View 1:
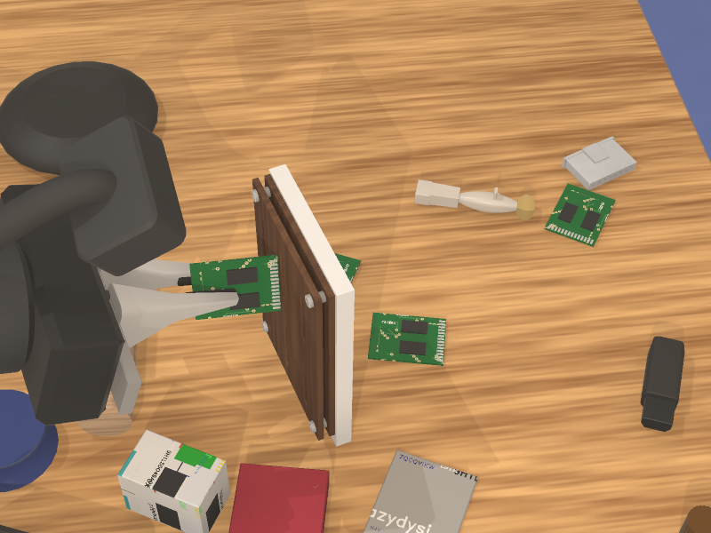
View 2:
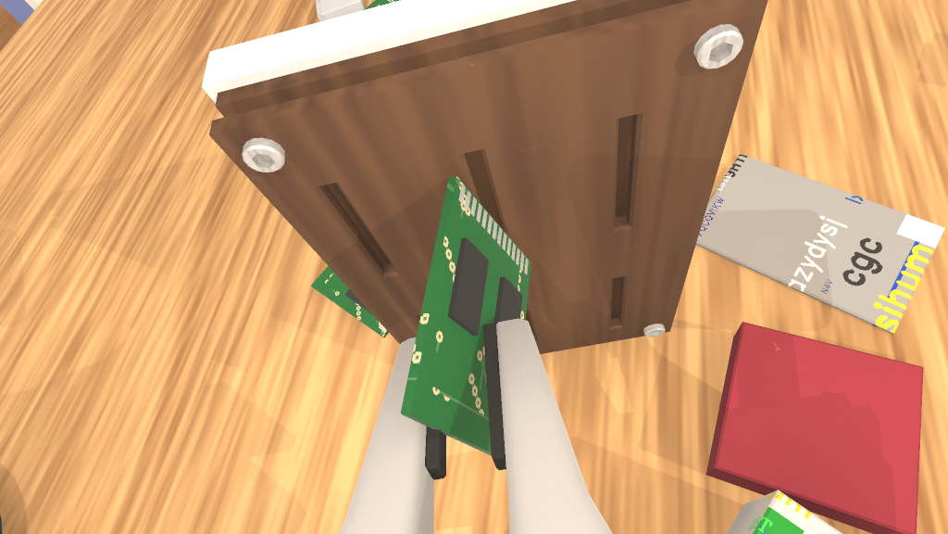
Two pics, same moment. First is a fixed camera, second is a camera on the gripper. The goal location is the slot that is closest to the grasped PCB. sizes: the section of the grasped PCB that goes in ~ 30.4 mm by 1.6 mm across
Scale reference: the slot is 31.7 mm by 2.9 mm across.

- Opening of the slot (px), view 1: [282, 278]
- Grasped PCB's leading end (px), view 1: [279, 282]
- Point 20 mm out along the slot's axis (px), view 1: [242, 291]
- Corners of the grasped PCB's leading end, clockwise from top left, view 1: [277, 254], [277, 256], [281, 310], [281, 308]
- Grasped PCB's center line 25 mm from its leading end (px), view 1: [226, 288]
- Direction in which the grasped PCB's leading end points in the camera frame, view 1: [0.99, -0.10, 0.13]
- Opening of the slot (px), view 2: [490, 210]
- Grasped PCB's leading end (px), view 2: [494, 223]
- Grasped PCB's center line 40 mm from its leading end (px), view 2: [463, 438]
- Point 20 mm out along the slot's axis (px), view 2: [504, 304]
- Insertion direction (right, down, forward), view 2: [-0.10, -0.86, 0.51]
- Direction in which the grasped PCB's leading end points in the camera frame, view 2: [0.14, -0.87, 0.48]
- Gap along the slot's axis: 0.0016 m
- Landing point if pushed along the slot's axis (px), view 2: [493, 217]
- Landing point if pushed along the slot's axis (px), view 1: [282, 281]
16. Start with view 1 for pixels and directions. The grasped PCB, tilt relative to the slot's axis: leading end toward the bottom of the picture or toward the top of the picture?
Down
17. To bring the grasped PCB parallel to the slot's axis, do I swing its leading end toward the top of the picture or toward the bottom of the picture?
Up
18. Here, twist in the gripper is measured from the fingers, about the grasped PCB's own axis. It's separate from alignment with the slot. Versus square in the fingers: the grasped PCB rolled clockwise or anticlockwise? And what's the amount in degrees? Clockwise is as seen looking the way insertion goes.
Anticlockwise, 18°
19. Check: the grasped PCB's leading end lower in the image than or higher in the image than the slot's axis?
Lower
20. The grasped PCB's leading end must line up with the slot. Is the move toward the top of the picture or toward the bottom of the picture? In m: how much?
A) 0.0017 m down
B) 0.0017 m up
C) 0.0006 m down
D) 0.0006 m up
B
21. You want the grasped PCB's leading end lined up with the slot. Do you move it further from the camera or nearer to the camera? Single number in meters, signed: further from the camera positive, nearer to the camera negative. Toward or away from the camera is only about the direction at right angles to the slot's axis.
-0.0018
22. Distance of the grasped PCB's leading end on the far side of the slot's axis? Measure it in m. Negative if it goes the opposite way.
0.0018
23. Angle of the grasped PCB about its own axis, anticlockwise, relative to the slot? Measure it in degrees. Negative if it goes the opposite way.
18
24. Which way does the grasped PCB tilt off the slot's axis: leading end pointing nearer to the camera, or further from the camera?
Nearer
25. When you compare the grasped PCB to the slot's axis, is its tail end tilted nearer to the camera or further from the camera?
Further
